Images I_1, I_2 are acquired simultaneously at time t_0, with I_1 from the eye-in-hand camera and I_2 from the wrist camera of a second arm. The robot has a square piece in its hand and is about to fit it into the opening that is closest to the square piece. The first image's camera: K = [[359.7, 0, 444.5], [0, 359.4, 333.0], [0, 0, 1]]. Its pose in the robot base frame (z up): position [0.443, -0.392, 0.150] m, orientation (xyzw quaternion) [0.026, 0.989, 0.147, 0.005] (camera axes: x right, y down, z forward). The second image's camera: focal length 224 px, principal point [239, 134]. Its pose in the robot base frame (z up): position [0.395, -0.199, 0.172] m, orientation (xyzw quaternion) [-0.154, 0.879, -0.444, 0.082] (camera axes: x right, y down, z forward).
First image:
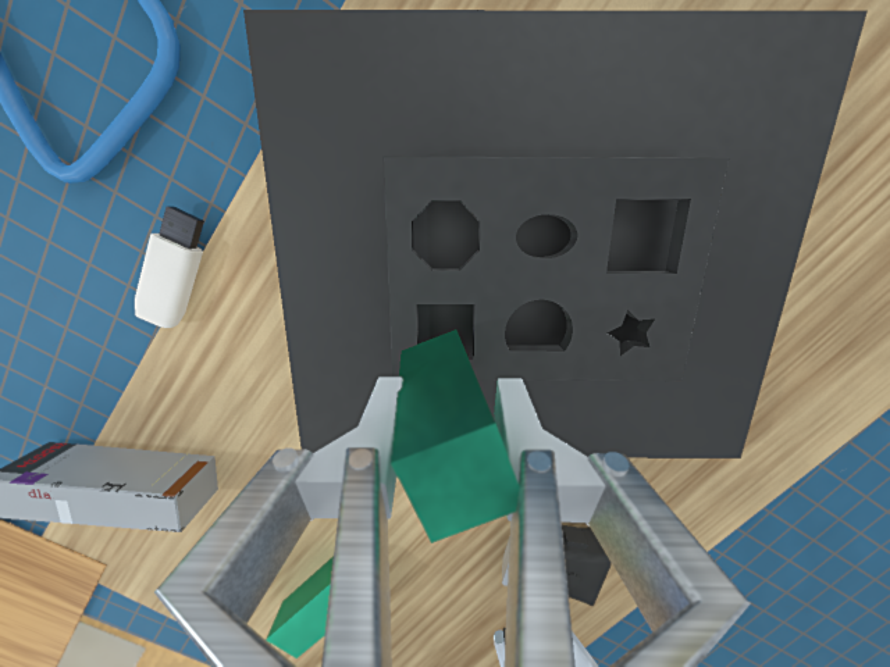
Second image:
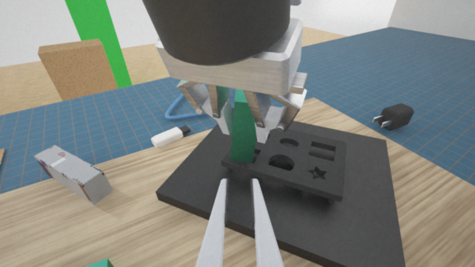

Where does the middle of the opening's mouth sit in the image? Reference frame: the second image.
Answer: [247, 153]

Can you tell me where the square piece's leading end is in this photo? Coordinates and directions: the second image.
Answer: [241, 153]

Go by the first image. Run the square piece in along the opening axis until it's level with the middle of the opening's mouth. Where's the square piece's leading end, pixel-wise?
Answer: [439, 358]

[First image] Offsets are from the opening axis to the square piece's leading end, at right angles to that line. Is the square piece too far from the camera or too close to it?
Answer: Too far from the camera, by 9.7 mm.

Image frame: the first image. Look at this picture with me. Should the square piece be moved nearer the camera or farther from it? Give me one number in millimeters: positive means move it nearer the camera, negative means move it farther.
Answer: +9.7 mm

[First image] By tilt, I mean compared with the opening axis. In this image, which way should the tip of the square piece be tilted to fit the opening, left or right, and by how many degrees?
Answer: Right, 5 degrees

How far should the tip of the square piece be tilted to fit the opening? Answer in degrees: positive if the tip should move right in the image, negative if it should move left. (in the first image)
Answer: +5°

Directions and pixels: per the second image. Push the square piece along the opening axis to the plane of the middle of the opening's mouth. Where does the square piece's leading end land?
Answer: [241, 159]

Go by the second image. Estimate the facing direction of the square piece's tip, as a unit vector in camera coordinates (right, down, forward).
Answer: [-0.08, 0.78, 0.62]

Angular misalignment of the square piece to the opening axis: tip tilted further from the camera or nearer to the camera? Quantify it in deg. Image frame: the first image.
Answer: 0 deg

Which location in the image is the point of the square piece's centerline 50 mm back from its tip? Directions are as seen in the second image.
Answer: [247, 107]

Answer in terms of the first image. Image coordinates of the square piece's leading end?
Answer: [439, 365]

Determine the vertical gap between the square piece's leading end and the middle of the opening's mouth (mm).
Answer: 7.2 mm

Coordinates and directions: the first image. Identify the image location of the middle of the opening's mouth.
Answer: [445, 332]

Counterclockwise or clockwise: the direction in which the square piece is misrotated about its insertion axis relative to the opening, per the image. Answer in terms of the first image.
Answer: counterclockwise

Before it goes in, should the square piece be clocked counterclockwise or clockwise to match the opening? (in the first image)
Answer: clockwise

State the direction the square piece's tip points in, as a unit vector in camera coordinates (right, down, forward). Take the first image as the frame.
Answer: [-0.08, -0.29, 0.95]

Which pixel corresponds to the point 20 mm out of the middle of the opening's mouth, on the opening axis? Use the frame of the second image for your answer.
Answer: [248, 137]

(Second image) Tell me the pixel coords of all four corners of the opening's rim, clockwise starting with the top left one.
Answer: [242, 145], [261, 150], [254, 163], [233, 157]

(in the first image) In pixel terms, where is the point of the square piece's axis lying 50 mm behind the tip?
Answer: [455, 453]

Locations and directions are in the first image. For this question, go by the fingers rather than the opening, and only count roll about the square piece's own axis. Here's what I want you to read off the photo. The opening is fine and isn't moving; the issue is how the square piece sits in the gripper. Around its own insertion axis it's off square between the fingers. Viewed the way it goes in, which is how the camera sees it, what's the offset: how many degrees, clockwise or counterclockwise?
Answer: 21 degrees counterclockwise

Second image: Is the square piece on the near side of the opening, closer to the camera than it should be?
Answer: Yes

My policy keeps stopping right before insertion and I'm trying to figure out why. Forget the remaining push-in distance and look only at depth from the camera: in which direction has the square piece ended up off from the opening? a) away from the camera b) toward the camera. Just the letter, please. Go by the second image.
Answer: b
